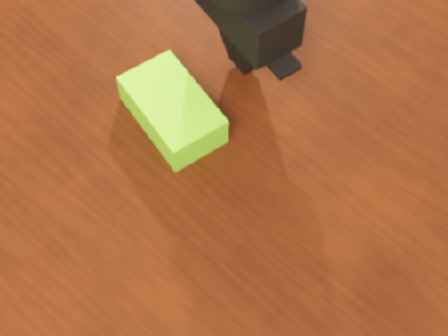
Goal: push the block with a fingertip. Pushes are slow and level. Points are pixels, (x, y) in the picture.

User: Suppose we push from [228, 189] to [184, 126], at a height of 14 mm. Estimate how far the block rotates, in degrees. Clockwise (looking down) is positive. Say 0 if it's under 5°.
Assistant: 0
